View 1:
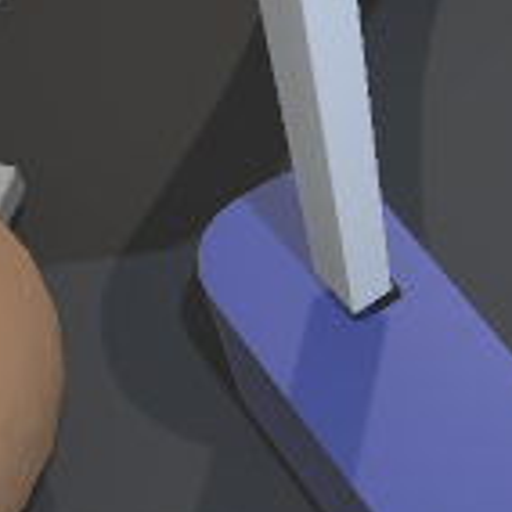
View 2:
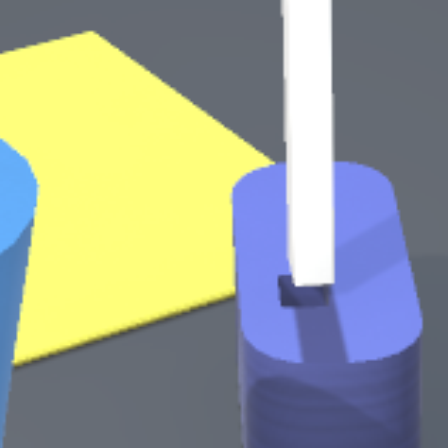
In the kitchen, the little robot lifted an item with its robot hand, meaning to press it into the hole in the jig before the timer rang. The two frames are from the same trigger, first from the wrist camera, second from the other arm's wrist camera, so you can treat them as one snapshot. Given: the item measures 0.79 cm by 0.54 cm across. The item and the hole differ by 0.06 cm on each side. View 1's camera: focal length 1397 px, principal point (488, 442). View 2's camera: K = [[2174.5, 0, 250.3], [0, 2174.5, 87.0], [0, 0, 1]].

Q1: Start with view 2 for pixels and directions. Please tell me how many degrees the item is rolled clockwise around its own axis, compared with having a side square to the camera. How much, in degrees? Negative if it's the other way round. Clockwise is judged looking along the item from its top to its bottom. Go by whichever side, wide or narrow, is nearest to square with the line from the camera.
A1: -7
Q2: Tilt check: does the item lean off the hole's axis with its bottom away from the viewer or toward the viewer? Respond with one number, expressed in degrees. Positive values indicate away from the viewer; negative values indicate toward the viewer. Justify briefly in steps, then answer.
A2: Bottom at (311, 272)
30 mm back along its center line: (307, 69)
If it were straight, that would be at (307, 69)
The difference has a component of 0.0 px away from the viewer
At about 3.19 px/mm, that's 0.0 / 3.19 = 0.0 mm
Its top leans asin(0.0 / 30) = 0° that way
So: 0
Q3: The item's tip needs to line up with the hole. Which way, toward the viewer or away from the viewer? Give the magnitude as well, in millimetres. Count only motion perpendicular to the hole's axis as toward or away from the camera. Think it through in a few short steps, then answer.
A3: View 2: bottom at (311, 272), hole at (303, 290)
View 1: bottom at (352, 280), hole at (360, 283)
Let g be the gap along the axis, d the offset away from view 2's camera, and s the offset to the right in view 2
s ≈ 1.2 mm
In view 2 it looks 2.4 mm out along the axis: 0.86 g + 0.5 d = 2.4
In view 1 it looks 0.5 mm out along the axis: 0.54 g - 0.77 d - 0.33 s = 0.5
Solving: g = 2.5 mm, d = 0.6 mm
So: 0.6 mm toward
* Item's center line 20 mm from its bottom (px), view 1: (335, 174)
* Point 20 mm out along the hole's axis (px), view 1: (344, 179)
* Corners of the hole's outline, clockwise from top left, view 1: (315, 270), (362, 243), (405, 295), (358, 324)
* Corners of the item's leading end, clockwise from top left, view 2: (288, 259), (327, 256), (335, 285), (294, 288)
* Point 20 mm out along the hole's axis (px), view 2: (300, 157)
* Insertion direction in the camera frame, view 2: [0.03, 0.91, 0.42]
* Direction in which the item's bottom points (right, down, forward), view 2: [0.03, 0.91, 0.42]
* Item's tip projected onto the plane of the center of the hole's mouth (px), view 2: (311, 287)
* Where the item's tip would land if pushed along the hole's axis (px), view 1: (354, 291)
